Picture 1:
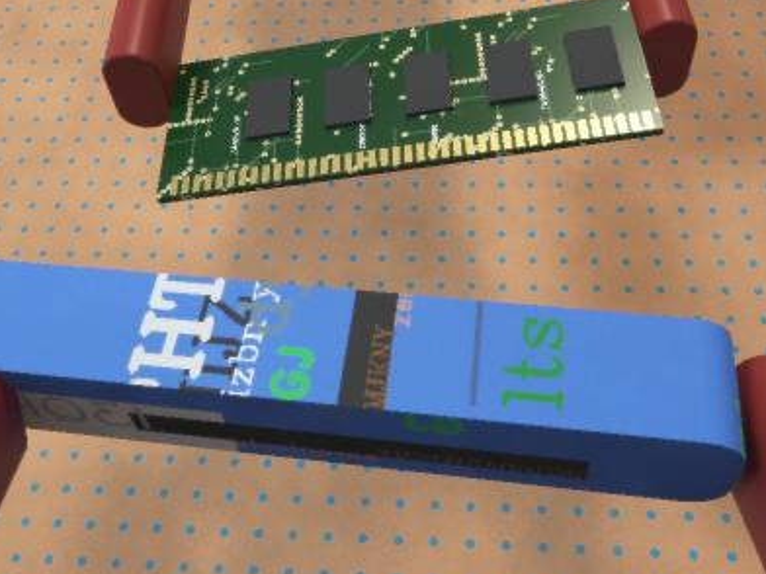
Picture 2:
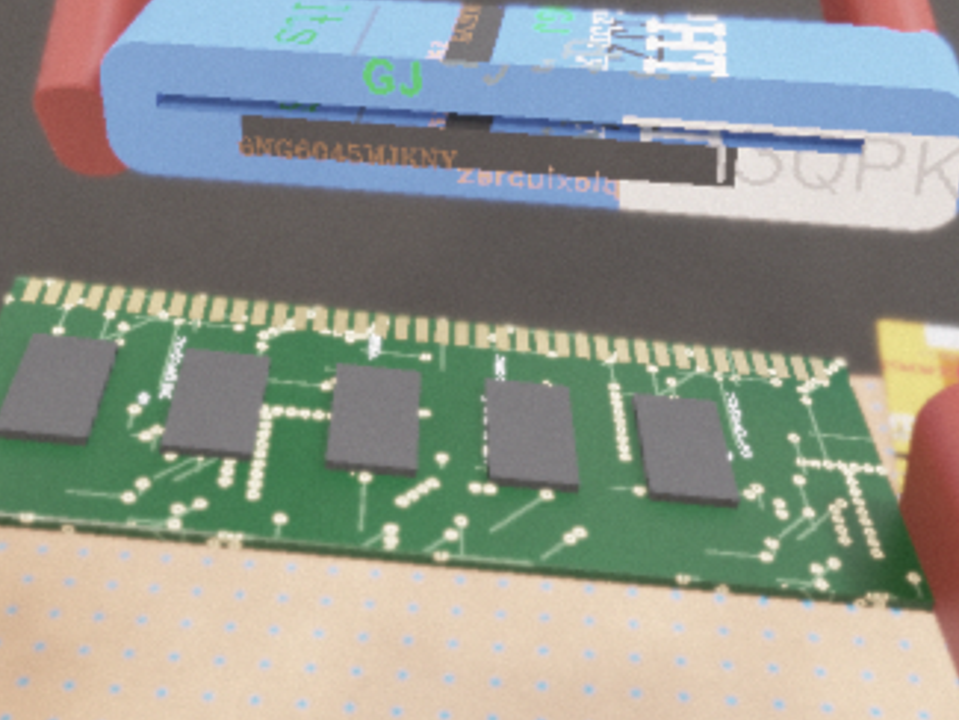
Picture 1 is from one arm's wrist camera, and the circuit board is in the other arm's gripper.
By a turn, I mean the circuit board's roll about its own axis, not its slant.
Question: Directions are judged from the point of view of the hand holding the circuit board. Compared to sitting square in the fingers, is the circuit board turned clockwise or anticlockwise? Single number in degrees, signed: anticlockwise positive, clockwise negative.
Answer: -8
